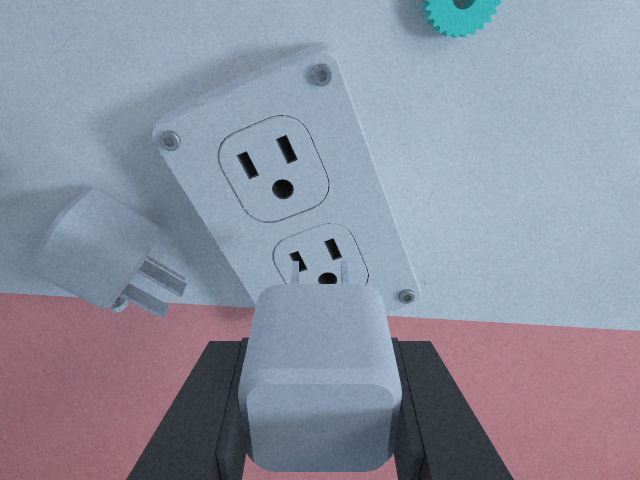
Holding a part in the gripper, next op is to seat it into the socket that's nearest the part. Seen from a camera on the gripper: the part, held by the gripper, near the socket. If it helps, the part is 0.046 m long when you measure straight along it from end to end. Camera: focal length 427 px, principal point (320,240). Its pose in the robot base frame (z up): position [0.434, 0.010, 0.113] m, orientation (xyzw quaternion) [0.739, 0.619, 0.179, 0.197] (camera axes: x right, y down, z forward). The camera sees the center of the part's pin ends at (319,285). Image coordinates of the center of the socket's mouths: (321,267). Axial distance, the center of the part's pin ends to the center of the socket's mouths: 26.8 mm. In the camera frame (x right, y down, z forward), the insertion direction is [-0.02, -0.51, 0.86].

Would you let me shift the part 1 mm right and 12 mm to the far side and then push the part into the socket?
Not yet. Swing the part's back end 2° to the far side, pivoting on its leading end. Twist it 22° counterclockwise, as seen from its back end. Then make that move, and guide it straight in.
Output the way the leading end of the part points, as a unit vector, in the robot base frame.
[0.04, 0.01, -1.00]
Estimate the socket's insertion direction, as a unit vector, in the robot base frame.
[0.00, 0.00, -1.00]
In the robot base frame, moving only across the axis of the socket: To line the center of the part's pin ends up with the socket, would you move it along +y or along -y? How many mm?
-y, 1 mm
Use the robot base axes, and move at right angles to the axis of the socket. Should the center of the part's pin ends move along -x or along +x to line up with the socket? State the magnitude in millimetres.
+x, 12 mm
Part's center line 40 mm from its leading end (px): (319,406)
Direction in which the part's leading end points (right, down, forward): [0.00, -0.48, 0.88]
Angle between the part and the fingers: 0°
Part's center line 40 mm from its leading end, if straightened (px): (324,411)
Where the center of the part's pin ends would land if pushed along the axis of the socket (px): (318,236)
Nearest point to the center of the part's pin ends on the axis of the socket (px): (323,320)
